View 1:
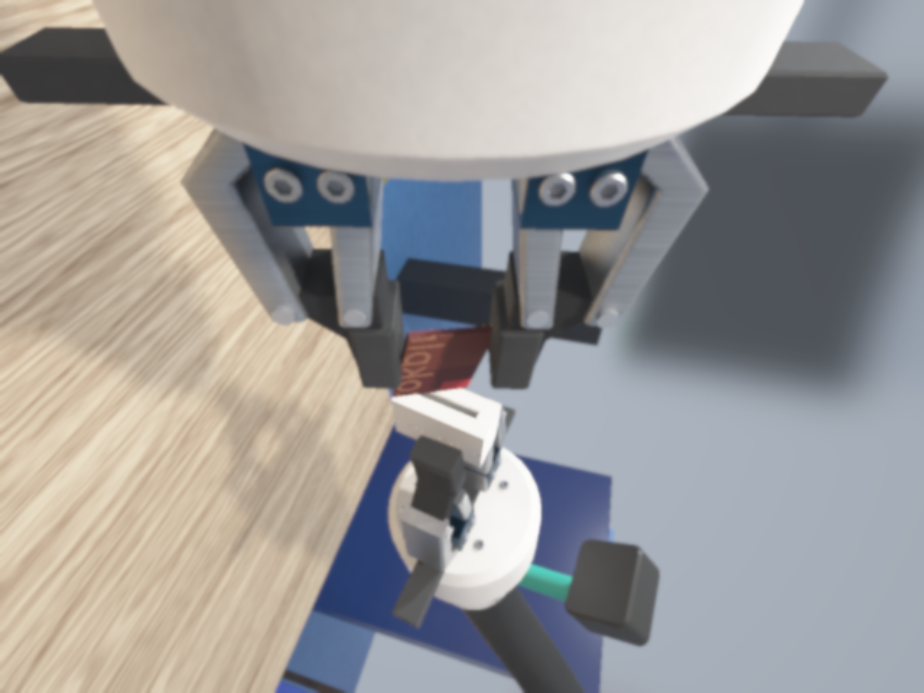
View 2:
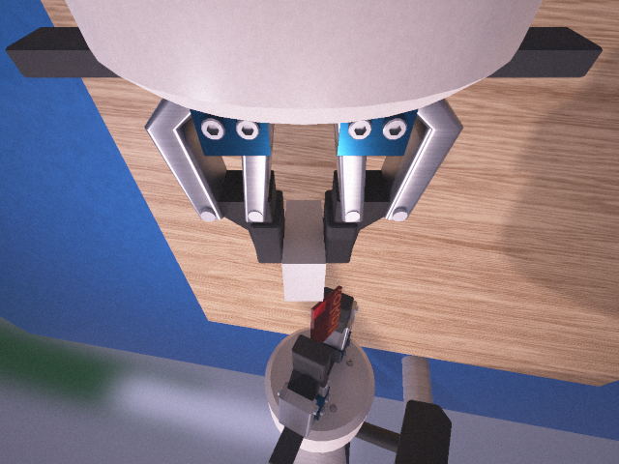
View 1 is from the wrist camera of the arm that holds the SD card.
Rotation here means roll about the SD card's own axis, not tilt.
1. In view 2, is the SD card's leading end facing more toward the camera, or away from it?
toward
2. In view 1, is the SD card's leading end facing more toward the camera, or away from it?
away
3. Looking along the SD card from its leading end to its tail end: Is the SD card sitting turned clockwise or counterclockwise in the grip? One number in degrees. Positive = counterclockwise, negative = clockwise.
-15
